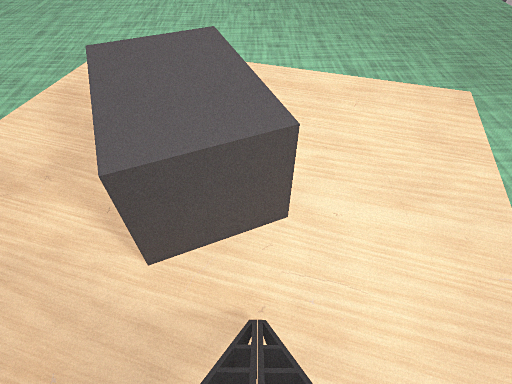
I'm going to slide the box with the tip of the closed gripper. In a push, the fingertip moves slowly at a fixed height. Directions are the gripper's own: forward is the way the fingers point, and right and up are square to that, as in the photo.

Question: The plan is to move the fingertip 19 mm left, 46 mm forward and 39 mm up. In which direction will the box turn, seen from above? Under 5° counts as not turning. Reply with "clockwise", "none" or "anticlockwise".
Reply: none

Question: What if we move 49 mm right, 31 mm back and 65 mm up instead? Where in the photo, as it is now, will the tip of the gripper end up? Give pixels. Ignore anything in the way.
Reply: [436, 172]
